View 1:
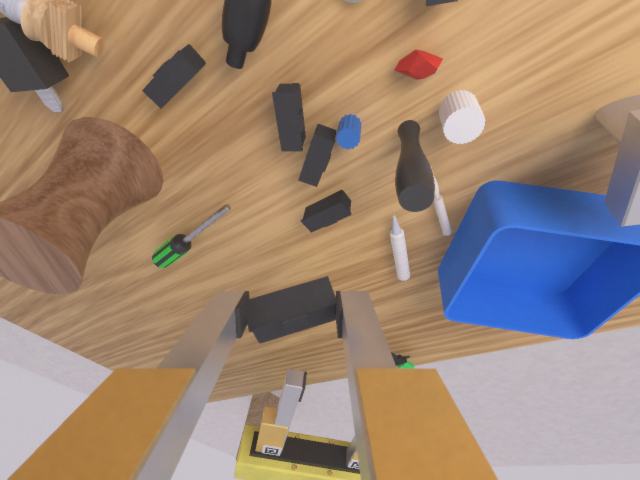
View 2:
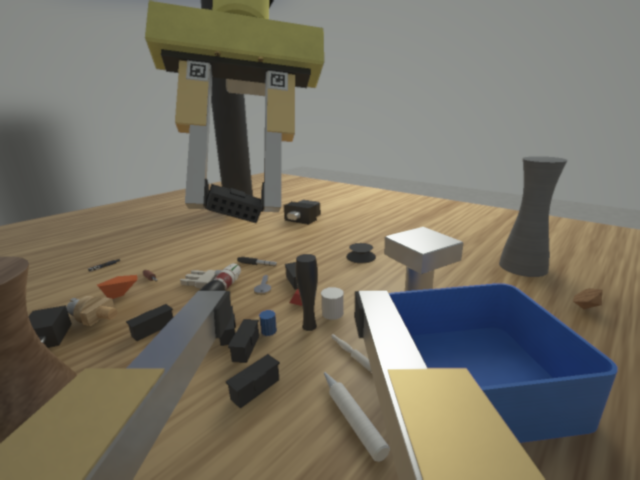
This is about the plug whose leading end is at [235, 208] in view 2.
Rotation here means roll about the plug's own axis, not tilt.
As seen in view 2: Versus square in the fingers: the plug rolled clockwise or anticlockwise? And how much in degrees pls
17° clockwise

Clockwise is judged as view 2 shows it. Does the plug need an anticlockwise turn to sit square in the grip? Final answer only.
Yes
